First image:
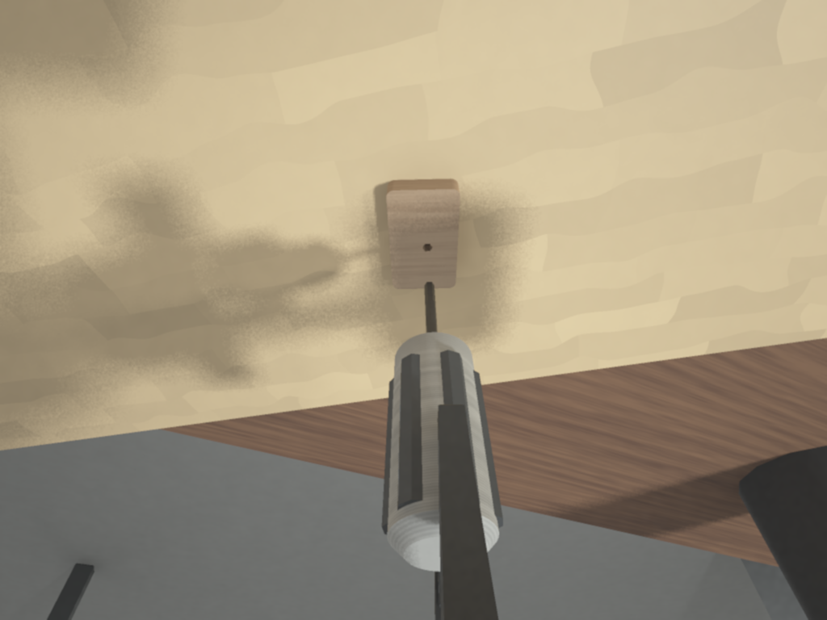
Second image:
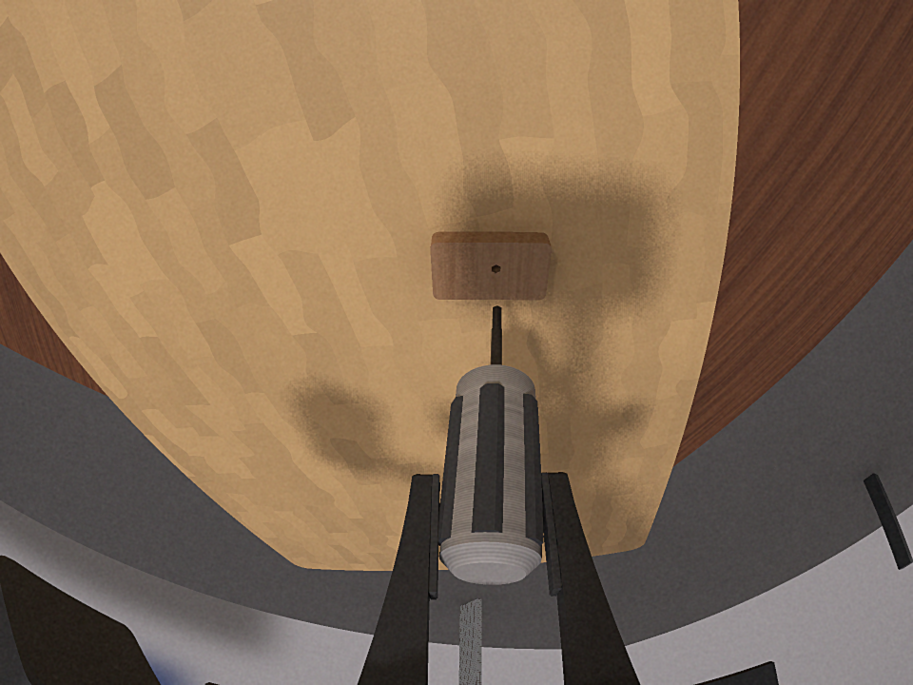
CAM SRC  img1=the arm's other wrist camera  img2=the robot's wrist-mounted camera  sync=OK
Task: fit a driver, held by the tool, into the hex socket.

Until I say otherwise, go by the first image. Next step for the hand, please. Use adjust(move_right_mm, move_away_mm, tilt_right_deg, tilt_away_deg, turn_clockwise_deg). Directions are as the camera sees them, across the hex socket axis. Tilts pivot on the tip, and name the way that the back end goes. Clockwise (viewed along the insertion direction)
adjust(-0.1, 0.8, 0, 3, -1)
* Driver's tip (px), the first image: [429, 285]
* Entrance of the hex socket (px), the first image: [427, 247]
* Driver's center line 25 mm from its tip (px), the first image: [432, 337]
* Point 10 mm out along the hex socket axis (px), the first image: [428, 264]
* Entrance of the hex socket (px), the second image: [496, 269]
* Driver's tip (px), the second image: [497, 309]
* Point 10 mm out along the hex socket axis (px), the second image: [497, 285]
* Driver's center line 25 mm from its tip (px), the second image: [496, 366]
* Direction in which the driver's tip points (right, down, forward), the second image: [0.08, -0.68, 0.73]
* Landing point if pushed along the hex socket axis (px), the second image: [493, 269]
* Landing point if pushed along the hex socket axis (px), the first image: [427, 246]
